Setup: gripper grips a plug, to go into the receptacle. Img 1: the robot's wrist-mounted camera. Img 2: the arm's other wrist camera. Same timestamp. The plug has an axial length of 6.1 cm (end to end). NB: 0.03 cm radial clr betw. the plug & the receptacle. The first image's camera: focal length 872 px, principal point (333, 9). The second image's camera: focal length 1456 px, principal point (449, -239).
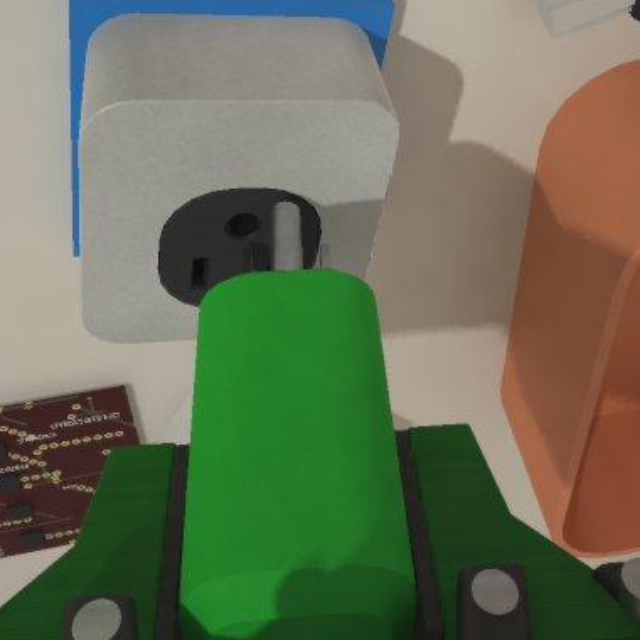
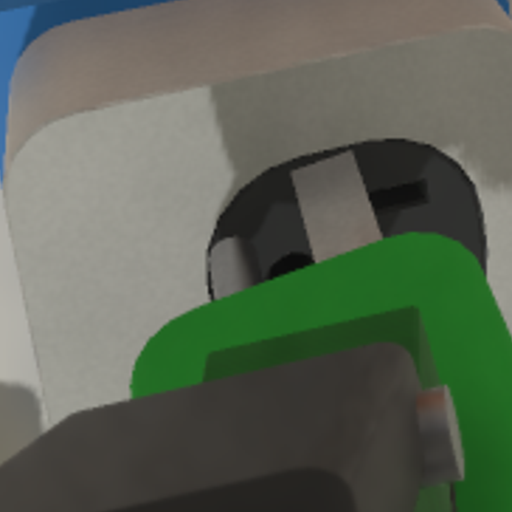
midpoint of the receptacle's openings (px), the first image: (240, 251)
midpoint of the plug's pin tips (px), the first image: (285, 236)
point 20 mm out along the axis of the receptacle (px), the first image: (252, 356)
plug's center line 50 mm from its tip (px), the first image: (297, 564)
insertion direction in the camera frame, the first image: [-0.18, -0.55, 0.82]
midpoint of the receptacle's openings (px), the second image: (350, 265)
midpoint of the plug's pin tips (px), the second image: (289, 233)
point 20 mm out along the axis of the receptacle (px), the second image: (393, 384)
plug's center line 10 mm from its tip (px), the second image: (305, 299)
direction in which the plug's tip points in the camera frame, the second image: [-0.26, -0.31, 0.91]
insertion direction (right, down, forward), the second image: [-0.26, -0.21, 0.94]
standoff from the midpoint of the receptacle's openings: 2.4 mm
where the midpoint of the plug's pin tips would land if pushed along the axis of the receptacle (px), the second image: (285, 221)
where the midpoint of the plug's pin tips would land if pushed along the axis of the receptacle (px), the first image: (283, 225)
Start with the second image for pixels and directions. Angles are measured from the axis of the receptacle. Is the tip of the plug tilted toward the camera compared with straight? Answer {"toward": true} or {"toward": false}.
{"toward": true}
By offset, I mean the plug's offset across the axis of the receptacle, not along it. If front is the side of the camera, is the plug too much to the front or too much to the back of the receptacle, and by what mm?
Too much to the front, 7.5 mm.
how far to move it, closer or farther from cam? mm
farther, 7.5 mm
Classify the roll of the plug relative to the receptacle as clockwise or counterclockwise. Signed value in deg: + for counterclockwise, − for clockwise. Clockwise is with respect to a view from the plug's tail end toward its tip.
8
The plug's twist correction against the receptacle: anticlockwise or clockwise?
The twist correction is clockwise.
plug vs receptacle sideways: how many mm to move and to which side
4.9 mm, right
